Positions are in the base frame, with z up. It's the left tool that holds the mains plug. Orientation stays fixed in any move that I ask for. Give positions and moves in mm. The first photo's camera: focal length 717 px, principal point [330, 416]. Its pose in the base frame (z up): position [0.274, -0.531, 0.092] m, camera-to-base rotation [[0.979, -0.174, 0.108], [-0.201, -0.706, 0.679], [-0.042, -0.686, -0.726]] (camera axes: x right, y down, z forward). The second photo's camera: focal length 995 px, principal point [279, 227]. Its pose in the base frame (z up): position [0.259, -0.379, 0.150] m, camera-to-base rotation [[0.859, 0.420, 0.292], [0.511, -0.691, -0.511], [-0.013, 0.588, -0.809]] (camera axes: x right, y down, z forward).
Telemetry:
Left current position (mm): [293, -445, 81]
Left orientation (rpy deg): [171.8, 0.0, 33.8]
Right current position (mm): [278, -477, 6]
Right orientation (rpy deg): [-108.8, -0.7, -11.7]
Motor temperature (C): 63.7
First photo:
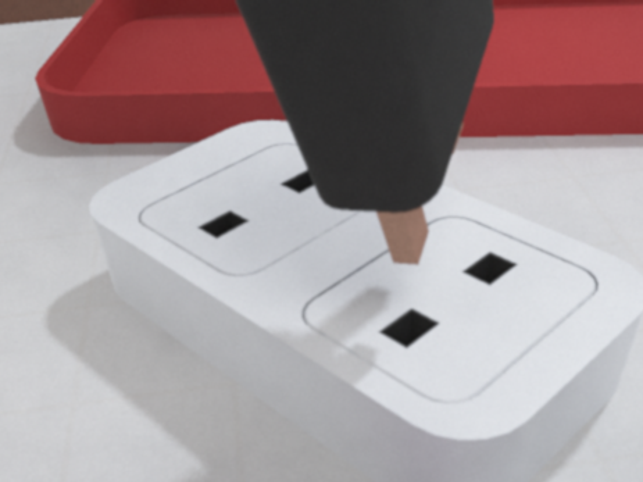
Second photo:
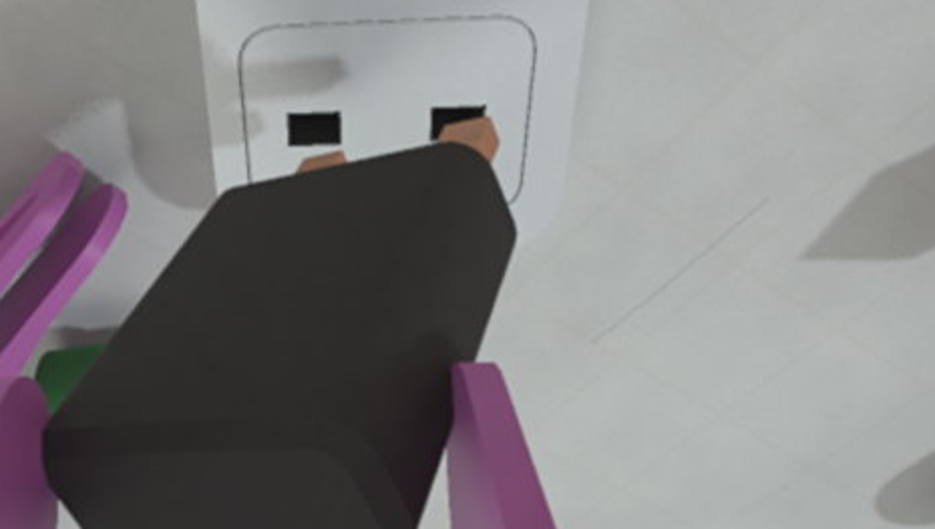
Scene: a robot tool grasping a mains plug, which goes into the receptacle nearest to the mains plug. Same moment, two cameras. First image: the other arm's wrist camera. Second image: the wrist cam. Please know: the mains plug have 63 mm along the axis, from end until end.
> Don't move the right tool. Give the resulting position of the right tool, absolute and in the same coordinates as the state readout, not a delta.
[278, -477, 6]
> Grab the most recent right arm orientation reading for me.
[-108.8, -0.7, -11.7]
